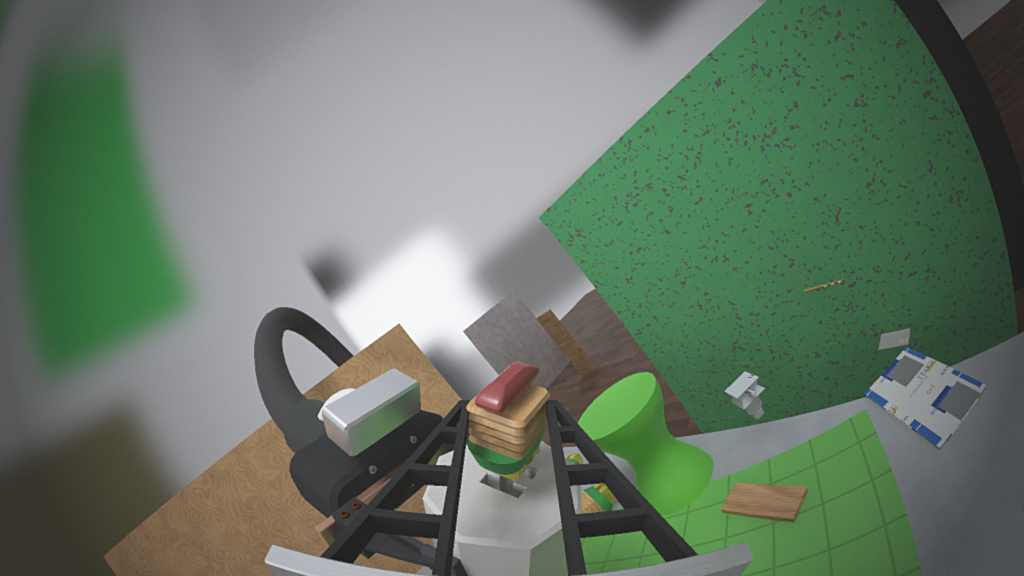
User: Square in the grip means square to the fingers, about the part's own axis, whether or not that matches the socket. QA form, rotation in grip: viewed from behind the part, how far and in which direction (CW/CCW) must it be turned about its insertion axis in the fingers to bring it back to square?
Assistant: 29° CCW
